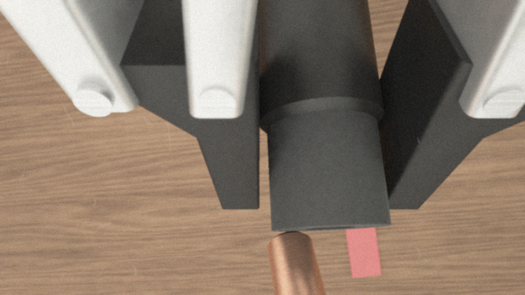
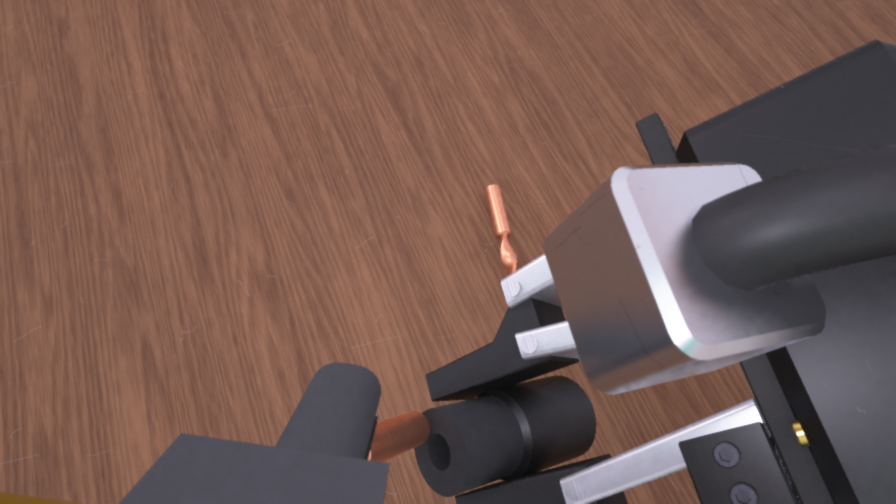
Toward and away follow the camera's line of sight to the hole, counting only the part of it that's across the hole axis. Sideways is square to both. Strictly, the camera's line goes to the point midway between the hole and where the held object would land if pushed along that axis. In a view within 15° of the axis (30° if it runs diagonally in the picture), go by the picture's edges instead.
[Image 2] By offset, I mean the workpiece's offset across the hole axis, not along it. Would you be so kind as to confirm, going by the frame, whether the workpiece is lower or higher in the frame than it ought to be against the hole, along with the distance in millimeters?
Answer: Higher, 7 mm
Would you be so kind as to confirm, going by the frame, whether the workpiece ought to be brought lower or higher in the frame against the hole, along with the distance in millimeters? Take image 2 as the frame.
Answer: Lower, 7 mm
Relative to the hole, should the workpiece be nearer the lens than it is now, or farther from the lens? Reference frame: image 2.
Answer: Nearer
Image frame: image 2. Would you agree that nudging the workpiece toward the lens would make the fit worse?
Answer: No
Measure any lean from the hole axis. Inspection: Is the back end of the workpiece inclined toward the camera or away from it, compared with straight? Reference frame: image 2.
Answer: The back end is inclined 30° toward the camera.
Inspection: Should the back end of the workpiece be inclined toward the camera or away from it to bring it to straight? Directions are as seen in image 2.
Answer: The back end should be inclined 30° away from the camera.
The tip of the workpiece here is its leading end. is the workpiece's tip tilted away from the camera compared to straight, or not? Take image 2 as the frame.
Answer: yes
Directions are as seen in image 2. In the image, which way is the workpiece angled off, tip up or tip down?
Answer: Tip up
